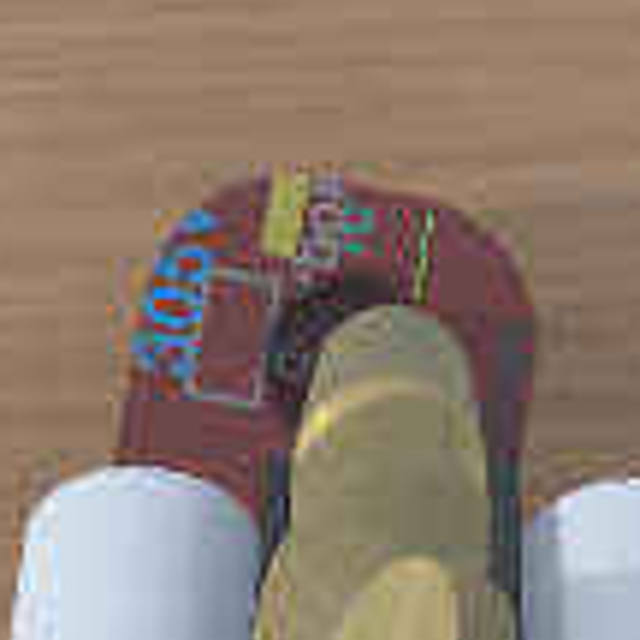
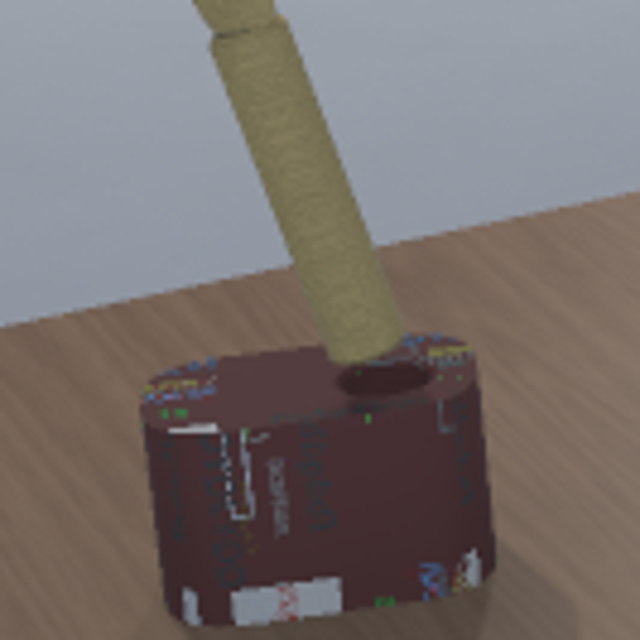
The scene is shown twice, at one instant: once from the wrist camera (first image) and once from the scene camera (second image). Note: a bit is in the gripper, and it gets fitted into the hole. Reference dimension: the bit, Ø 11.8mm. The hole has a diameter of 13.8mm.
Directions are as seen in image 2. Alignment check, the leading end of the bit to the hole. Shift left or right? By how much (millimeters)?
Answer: 2 mm right
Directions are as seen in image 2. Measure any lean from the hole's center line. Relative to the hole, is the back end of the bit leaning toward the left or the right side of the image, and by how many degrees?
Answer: Toward the left side, 14 degrees
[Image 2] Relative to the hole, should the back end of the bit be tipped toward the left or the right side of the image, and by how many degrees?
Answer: Toward the right side, 14 degrees
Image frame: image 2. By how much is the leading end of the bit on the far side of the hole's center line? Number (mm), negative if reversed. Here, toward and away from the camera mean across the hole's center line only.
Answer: -3
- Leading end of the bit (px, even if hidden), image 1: [391, 381]
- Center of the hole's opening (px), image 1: [358, 361]
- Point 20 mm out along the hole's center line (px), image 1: [376, 324]
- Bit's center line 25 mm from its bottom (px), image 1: [390, 421]
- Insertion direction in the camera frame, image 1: [-0.08, 0.16, 0.98]
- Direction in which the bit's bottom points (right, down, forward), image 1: [0.00, -0.07, 1.00]
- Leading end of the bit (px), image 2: [370, 351]
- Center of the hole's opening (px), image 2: [385, 377]
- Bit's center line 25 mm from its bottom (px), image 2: [312, 199]
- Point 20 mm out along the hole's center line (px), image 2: [371, 250]
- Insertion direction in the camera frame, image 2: [0.07, 0.96, 0.27]
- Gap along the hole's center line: 5 mm
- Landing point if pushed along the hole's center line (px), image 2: [374, 384]
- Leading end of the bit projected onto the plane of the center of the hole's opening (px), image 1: [386, 390]
